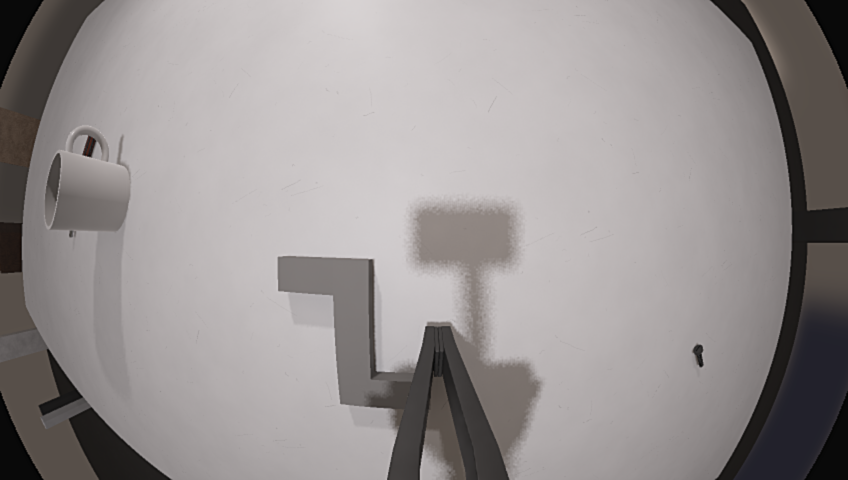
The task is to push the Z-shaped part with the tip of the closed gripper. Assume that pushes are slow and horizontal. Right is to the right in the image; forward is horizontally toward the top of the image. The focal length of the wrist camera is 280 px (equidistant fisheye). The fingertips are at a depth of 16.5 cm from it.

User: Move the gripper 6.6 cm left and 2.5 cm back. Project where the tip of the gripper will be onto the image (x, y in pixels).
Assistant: [336, 371]

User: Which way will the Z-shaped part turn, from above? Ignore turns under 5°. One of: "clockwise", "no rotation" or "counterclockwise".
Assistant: clockwise
